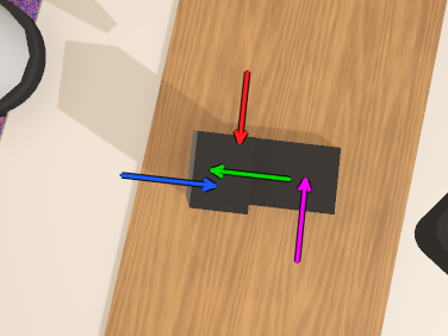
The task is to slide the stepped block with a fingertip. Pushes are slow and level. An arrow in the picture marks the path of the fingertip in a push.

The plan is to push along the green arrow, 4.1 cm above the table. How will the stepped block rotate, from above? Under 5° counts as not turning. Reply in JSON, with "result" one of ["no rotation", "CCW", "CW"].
{"result": "no rotation"}
